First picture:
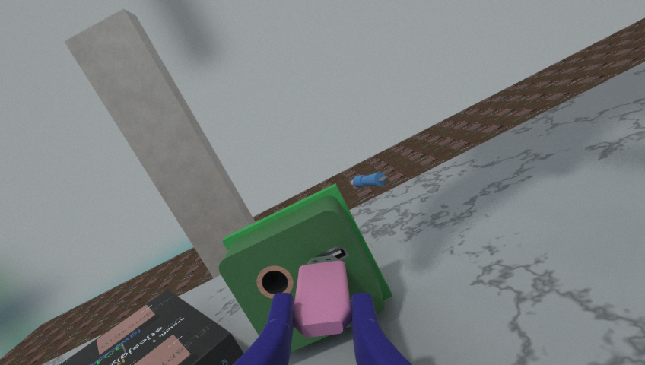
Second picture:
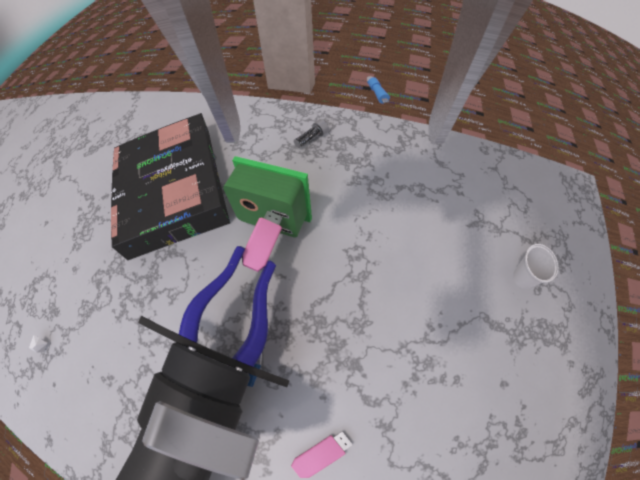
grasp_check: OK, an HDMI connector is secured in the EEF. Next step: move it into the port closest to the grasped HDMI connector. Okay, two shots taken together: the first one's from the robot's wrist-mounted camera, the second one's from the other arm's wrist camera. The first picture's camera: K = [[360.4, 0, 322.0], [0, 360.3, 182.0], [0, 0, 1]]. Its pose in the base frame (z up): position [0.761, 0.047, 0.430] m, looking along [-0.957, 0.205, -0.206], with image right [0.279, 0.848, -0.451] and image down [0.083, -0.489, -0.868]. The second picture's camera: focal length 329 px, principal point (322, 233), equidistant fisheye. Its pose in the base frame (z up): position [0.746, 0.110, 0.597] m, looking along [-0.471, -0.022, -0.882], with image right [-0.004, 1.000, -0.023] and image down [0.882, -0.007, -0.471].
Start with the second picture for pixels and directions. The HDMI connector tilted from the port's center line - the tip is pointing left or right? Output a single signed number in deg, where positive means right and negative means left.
-1

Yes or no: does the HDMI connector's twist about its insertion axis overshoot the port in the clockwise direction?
Yes

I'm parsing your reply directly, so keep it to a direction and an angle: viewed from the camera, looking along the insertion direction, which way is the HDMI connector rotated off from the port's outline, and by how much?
clockwise 19°

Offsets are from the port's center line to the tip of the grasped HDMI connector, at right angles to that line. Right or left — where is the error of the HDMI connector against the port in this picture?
Left
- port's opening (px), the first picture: (330, 257)
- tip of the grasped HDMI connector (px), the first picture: (322, 260)
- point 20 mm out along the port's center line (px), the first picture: (330, 278)
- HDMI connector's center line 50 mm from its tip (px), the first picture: (322, 327)
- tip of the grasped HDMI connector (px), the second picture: (274, 214)
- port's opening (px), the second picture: (279, 213)
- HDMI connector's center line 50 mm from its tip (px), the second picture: (250, 266)
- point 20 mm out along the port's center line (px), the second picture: (270, 233)
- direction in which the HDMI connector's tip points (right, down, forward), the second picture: [0.32, -0.84, 0.44]
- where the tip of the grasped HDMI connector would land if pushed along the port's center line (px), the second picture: (275, 212)
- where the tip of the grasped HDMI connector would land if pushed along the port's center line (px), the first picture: (322, 258)

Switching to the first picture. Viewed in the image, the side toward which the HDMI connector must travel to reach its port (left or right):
Right
